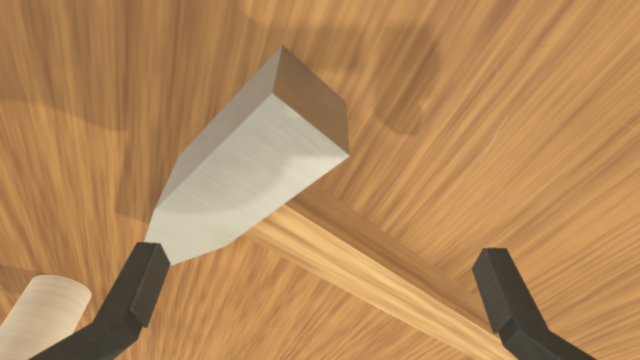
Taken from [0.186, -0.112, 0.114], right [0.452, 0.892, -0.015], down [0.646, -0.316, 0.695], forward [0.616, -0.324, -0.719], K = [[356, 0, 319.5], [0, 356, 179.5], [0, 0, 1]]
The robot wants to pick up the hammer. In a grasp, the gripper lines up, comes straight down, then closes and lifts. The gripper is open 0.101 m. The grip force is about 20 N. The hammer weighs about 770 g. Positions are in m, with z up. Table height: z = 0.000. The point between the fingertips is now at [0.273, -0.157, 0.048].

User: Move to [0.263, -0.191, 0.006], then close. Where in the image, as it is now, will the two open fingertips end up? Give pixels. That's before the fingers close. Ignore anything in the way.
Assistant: [121, 176] and [359, 180]

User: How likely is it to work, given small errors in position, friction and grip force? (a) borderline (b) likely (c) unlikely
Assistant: a
